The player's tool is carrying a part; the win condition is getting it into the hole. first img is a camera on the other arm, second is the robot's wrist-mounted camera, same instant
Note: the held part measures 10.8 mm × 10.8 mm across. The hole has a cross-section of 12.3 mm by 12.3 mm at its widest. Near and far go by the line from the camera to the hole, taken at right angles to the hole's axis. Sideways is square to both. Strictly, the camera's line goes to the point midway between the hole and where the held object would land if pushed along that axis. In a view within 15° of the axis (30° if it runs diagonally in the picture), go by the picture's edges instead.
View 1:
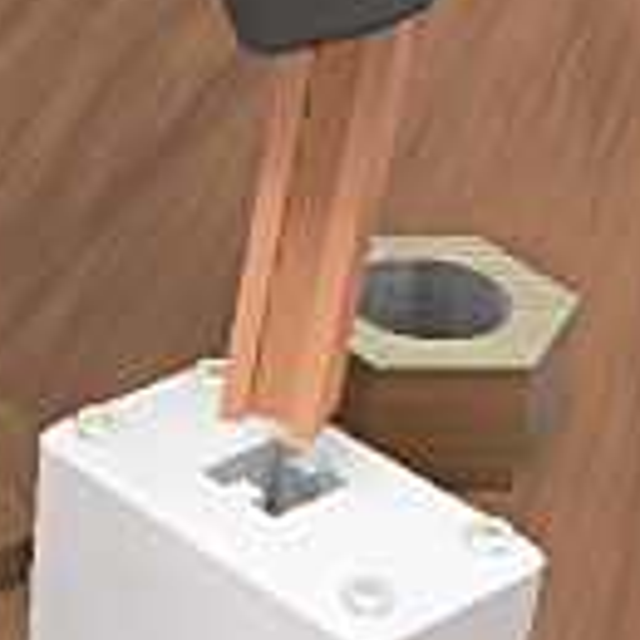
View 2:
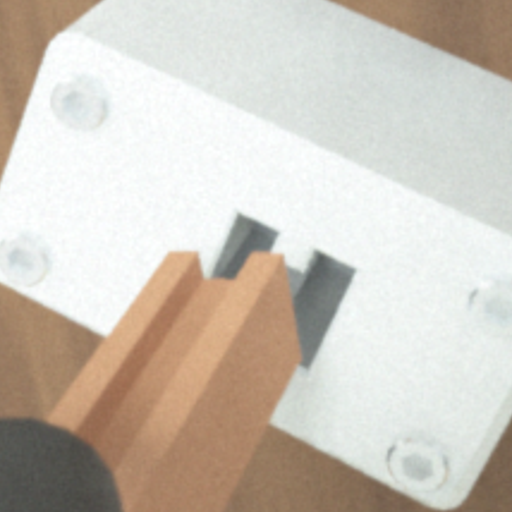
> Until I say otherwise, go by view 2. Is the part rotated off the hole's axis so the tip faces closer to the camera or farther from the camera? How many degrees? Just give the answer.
5 degrees closer
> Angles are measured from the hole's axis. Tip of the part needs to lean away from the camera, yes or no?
Yes
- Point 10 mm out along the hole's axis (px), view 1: (284, 397)
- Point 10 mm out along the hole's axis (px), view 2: (244, 341)
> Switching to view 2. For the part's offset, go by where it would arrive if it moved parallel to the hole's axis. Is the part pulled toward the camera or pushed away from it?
pulled
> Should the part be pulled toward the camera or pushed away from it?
pushed
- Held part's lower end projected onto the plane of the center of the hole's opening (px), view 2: (264, 257)
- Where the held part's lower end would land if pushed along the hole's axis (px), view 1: (267, 491)
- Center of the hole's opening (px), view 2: (272, 293)
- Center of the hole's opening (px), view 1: (274, 474)
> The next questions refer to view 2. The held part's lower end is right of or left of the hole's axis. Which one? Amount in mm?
2.4 mm left
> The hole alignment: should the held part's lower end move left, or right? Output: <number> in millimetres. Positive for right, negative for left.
2.4
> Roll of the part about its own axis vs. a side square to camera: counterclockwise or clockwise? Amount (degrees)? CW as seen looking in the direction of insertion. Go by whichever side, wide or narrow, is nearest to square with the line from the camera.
35 degrees counterclockwise
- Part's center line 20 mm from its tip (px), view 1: (311, 241)
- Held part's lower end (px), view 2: (234, 304)
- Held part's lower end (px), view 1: (277, 411)
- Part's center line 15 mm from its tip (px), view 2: (178, 396)
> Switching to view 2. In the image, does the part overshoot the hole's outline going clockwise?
No.
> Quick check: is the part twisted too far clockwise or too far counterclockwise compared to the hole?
counterclockwise
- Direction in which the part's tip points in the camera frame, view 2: [0.44, -0.39, 0.81]
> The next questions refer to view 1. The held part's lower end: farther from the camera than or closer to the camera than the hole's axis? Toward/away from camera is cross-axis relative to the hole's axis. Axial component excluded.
Closer
